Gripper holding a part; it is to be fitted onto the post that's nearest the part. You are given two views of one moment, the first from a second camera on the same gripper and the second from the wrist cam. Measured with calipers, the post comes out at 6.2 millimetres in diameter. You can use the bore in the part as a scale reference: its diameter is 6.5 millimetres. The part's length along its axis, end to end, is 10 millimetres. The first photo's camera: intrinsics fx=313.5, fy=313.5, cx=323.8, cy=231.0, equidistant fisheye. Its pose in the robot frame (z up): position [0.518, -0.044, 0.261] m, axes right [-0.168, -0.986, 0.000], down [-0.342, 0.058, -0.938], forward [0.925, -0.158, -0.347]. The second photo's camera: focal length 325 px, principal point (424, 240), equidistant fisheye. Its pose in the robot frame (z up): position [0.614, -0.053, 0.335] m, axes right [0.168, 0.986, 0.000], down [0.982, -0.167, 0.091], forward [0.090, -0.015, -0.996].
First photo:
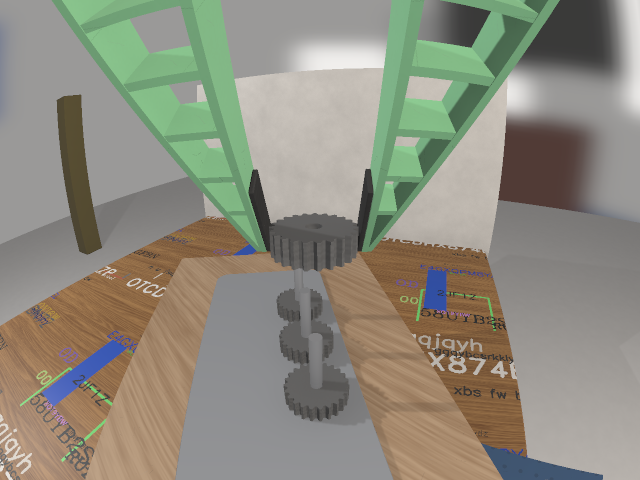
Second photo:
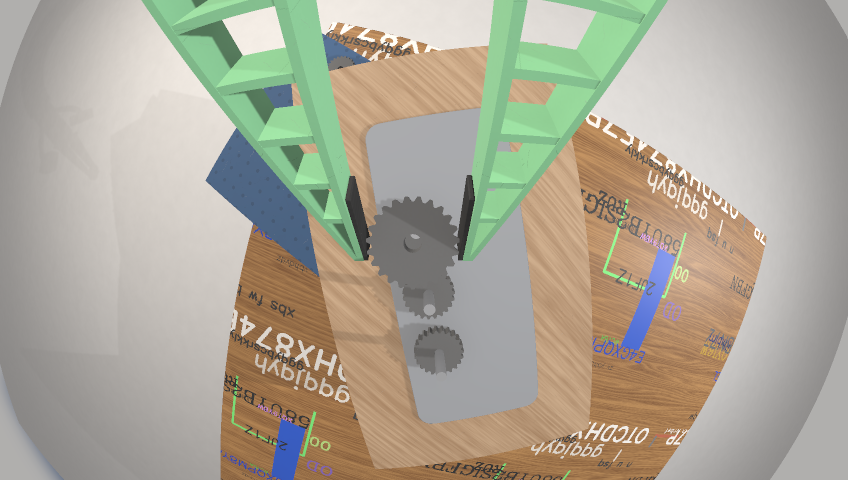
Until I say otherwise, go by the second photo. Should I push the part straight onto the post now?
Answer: Yes. It's lined up and straight, so push it straight on.
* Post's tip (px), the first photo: (315, 337)
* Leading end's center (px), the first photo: (313, 251)
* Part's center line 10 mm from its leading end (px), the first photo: (313, 226)
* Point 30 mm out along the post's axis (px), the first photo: (314, 277)
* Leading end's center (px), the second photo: (413, 240)
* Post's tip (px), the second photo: (416, 232)
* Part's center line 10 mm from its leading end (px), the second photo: (412, 243)
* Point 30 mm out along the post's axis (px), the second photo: (414, 237)
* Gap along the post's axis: 41.2 mm
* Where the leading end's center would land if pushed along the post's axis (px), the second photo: (416, 233)
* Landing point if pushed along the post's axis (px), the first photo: (315, 337)
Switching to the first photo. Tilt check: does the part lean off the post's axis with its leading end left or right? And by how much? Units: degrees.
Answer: 0 degrees
